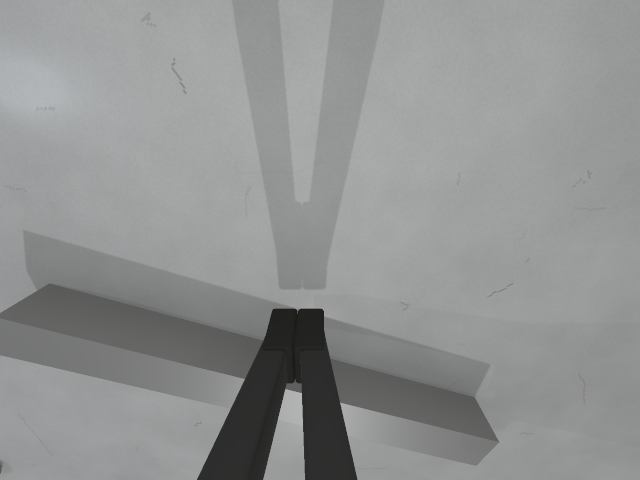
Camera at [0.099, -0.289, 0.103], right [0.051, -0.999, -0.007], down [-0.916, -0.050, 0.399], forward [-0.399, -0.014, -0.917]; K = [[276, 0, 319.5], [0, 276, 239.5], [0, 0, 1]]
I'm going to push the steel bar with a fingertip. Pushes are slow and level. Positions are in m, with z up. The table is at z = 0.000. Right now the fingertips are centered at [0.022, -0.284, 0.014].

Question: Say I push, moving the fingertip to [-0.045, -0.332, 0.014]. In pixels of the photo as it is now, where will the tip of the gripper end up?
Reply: [390, 435]

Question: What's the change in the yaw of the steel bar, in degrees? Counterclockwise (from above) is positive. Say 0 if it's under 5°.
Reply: -15

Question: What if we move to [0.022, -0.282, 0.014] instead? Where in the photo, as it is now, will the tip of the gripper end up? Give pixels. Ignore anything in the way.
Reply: [293, 324]

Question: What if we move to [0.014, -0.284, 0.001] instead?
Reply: [300, 320]
